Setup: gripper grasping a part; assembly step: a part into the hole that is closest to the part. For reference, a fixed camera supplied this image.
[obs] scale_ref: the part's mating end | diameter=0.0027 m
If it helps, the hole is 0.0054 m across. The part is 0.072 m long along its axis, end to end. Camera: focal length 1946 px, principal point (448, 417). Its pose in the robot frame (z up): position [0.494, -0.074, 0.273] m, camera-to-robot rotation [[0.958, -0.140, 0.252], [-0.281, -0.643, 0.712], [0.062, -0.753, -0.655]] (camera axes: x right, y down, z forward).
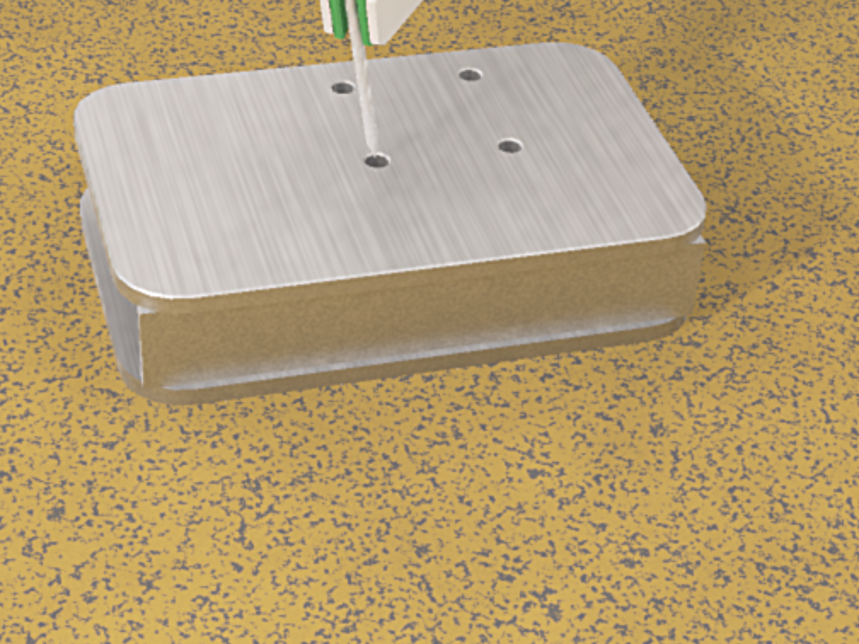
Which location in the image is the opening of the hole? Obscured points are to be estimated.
(376, 160)
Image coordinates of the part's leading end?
(374, 157)
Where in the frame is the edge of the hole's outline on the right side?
(388, 160)
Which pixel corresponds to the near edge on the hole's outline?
(376, 166)
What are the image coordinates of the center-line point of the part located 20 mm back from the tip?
(363, 81)
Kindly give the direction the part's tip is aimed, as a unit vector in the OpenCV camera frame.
[0.10, 0.73, 0.68]
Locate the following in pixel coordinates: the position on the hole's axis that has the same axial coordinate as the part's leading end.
(377, 154)
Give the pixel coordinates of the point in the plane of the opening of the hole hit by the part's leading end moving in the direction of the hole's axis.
(374, 162)
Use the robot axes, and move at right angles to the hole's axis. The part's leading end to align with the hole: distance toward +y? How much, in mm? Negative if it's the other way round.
0.9
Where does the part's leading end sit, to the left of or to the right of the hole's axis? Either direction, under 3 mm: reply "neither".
neither
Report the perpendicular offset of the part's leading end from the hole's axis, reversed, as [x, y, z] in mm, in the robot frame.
[0.8, 0.9, 0.0]
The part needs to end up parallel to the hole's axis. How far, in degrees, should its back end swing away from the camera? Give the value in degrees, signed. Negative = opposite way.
2
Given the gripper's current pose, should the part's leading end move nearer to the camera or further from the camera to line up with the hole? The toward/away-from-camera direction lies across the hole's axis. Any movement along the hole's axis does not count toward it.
further
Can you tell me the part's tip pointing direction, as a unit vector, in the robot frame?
[0.16, -0.01, -0.99]
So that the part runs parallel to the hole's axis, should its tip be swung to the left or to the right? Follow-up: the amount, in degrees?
9° left
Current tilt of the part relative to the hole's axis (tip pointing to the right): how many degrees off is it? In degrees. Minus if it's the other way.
9
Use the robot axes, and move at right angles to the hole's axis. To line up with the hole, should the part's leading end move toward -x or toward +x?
+x
